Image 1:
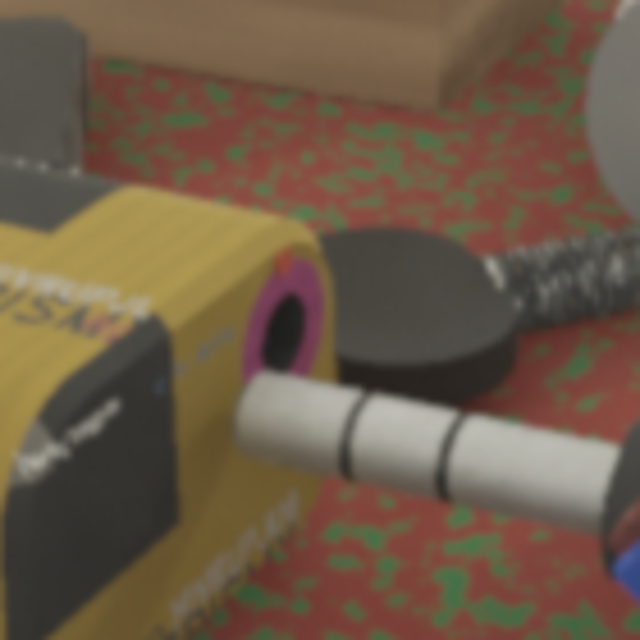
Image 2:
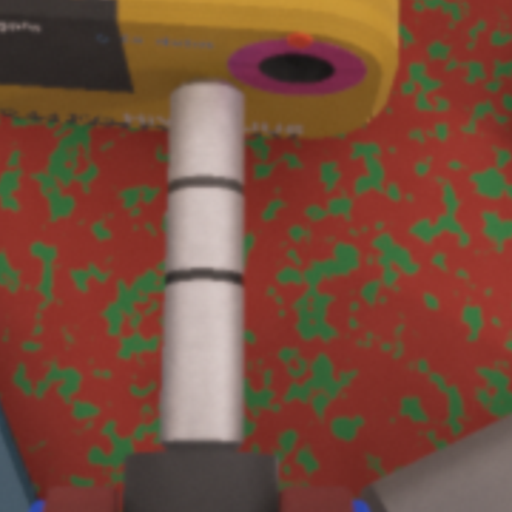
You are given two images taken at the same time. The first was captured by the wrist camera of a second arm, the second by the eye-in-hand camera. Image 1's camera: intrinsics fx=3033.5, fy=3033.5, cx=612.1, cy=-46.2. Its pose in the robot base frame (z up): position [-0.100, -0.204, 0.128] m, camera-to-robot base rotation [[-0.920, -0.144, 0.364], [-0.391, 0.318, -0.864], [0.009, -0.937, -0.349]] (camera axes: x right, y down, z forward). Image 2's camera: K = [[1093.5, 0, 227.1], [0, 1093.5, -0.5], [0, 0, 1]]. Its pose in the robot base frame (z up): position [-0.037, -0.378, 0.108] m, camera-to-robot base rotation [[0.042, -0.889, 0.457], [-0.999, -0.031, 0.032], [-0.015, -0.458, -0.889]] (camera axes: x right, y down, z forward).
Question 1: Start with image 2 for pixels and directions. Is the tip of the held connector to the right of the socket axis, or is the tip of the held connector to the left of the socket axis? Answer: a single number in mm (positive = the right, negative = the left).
-7.6

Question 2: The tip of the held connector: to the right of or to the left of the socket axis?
left

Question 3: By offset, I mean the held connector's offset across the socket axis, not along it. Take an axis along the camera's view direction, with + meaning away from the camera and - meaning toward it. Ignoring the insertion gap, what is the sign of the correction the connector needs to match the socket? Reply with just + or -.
-

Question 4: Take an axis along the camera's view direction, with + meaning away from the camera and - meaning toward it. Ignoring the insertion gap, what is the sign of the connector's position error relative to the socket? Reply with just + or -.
+

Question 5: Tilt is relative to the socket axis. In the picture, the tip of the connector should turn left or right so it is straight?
right

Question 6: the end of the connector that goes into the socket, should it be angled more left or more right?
right

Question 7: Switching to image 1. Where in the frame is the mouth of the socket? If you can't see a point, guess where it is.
[283, 335]

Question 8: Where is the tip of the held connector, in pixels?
[245, 412]

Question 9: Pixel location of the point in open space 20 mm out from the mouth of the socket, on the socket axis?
[523, 392]

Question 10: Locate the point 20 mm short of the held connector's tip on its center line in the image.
[498, 468]

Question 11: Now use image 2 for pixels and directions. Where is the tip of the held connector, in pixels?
[207, 87]

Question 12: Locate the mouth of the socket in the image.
[296, 68]

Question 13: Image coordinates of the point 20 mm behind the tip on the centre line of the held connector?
[203, 320]

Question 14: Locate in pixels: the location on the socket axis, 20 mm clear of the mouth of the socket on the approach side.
[284, 304]

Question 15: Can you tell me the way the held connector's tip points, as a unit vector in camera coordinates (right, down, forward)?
[0.01, -0.90, 0.45]

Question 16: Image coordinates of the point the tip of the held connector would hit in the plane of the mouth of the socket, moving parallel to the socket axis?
[208, 73]

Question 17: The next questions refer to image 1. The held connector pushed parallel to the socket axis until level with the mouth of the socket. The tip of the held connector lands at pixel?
[230, 408]

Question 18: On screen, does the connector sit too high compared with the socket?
No

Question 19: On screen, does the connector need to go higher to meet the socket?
Yes
